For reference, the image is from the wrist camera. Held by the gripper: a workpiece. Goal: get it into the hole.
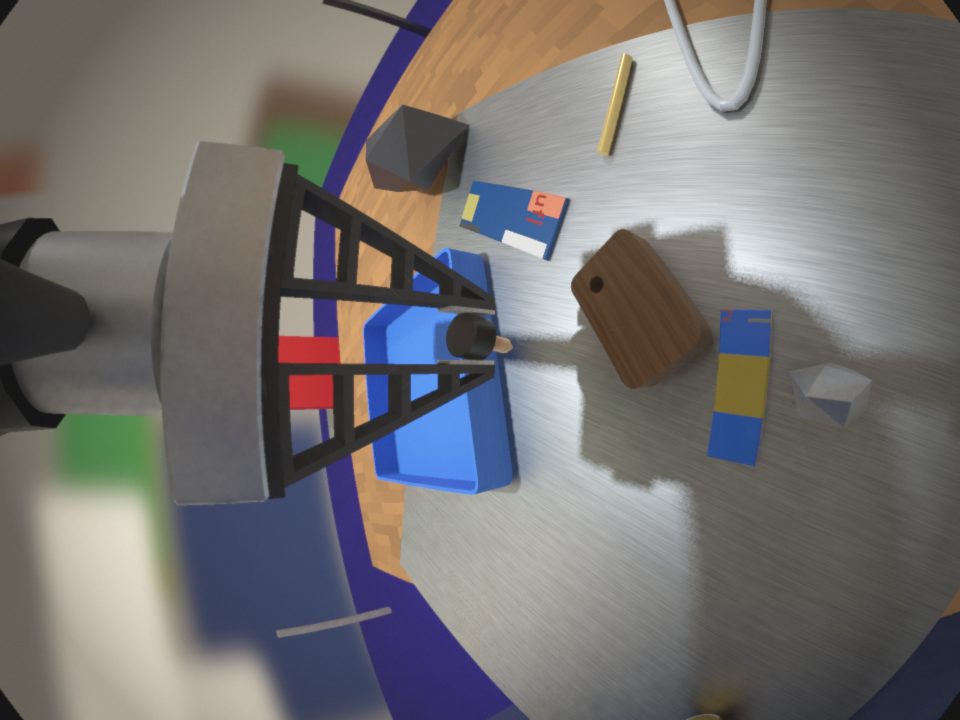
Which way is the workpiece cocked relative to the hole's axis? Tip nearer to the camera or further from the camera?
further
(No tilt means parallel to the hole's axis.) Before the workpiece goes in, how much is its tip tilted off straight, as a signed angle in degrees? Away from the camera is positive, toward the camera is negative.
+5°
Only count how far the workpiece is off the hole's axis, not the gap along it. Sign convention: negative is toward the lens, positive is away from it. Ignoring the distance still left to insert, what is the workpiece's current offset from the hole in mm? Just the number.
29.7
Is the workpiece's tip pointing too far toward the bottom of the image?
Yes
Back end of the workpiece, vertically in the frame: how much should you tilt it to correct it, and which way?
9°, down
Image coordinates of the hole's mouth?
(596, 284)
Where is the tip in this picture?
(511, 347)
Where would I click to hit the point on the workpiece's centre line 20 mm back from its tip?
(478, 339)
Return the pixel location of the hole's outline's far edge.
(589, 284)
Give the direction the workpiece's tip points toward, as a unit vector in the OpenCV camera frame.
[0.71, 0.15, 0.69]
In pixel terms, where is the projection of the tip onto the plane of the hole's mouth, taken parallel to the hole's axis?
(536, 348)
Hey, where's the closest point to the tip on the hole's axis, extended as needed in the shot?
(572, 278)
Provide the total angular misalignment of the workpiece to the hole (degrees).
10
